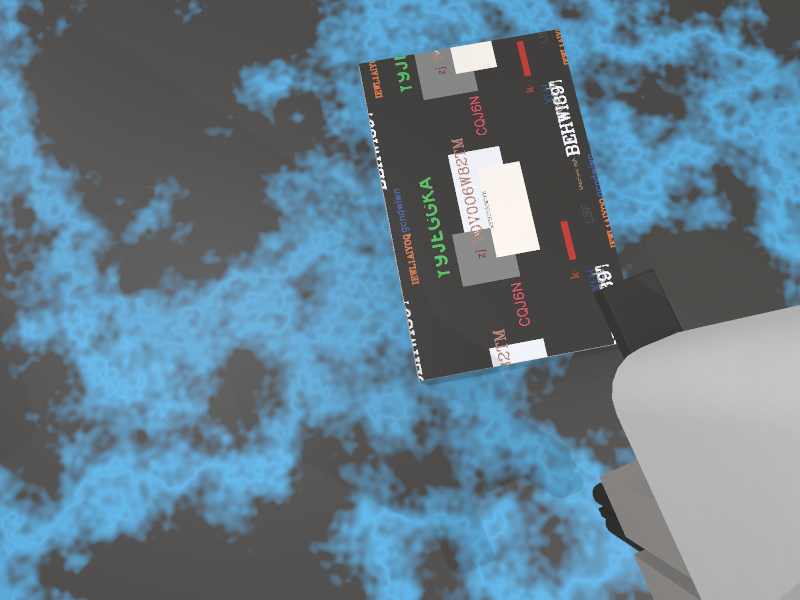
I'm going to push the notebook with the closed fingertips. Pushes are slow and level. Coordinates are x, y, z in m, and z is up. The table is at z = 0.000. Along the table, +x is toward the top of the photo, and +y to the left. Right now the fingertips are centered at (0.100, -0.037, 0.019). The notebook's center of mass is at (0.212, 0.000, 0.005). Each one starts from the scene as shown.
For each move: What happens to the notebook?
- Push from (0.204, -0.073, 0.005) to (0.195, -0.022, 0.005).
It slides, and turns clockwise by about 15° (seen from above).
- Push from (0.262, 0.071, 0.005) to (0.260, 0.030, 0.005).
It slides, and turns clockwise by about 15° (seen from above).
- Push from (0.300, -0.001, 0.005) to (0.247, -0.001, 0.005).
It slides along with almost no turn.
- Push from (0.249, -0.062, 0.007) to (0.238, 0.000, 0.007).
It slides, and turns counterclockwise by about 25° (seen from above).
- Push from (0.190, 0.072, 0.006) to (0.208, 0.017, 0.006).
It slides along with almost no turn.
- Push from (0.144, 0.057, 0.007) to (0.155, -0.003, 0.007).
It slides, and turns counterclockwise by about 20° (seen from above).
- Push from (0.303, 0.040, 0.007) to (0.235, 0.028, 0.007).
It slides, and turns counterclockwise by about 15° (seen from above).
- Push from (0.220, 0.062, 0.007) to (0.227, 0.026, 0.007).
It slides, and turns clockwise by about 10° (seen from above).
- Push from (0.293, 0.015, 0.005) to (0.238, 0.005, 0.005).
It slides along with almost no turn.
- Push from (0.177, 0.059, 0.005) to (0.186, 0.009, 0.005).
It slides, and turns counterclockwise by about 20° (seen from above).
